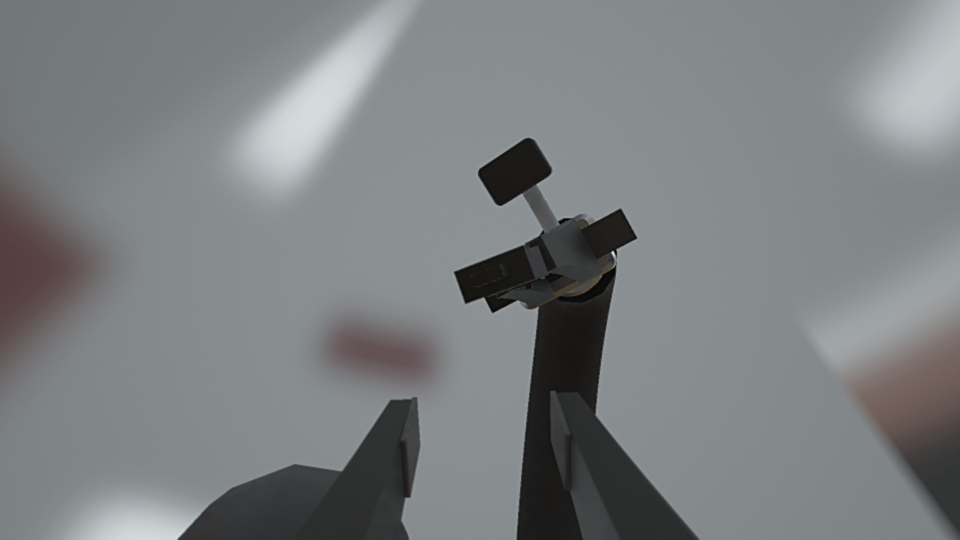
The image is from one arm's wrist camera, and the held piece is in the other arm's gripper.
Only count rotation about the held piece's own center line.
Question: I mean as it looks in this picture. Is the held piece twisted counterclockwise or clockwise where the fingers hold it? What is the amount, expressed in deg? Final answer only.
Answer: Clockwise, 8°
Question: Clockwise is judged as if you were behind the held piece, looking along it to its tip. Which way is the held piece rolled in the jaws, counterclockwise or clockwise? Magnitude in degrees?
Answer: Counterclockwise, 8°
